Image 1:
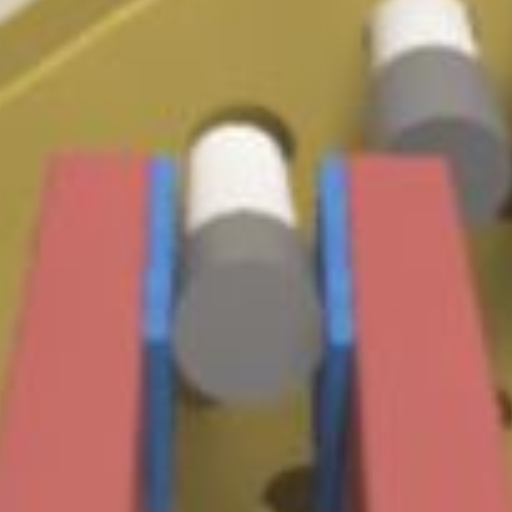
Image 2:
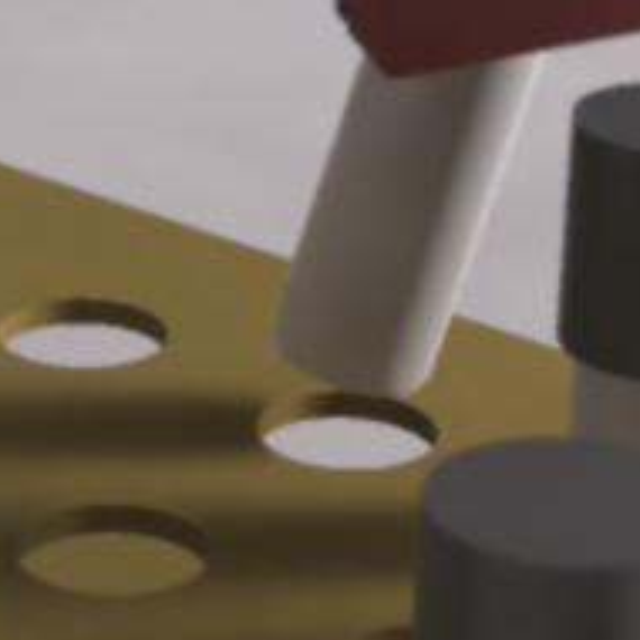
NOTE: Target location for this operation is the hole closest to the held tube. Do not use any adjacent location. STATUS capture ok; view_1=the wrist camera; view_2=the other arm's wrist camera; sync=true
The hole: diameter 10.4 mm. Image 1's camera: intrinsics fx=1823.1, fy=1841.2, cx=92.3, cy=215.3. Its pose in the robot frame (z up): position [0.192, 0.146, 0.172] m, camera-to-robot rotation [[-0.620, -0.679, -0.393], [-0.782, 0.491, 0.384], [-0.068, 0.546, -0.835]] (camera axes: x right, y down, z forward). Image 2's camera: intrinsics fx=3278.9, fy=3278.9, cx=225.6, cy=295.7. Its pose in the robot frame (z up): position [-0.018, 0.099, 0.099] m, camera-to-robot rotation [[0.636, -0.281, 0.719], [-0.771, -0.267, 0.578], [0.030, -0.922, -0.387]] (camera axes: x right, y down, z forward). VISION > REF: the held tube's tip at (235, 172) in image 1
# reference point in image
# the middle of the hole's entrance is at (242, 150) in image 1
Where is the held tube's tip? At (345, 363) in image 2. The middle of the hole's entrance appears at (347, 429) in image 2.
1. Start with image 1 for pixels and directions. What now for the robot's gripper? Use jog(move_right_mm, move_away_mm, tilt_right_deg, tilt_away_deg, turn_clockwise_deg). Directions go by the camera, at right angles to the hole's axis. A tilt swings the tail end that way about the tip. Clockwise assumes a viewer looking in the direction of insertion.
jog(0.6, -0.1, -1, 16, 0)
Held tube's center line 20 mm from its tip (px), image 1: (240, 237)
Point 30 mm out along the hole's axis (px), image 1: (242, 338)
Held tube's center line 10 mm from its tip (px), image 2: (400, 203)
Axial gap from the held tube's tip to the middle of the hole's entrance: 3.8 mm
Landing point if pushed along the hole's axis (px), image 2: (342, 424)
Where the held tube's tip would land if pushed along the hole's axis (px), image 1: (235, 151)
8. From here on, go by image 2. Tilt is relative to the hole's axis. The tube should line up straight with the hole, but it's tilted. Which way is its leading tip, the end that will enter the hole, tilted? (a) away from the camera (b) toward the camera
b
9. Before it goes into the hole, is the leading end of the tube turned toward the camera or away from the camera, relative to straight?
toward
